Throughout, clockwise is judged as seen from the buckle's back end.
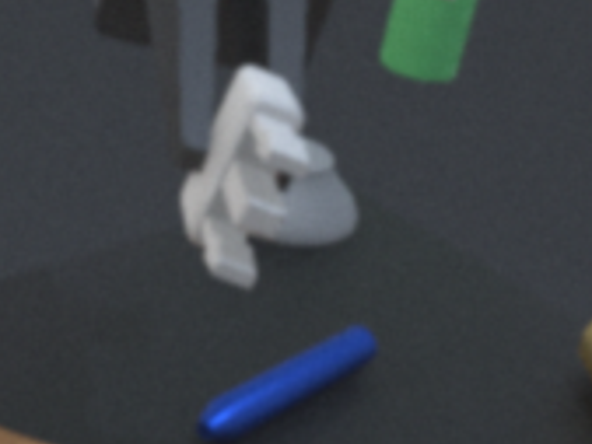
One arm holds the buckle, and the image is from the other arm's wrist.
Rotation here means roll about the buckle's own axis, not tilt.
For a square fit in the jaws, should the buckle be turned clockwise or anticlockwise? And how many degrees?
clockwise, 9 deg
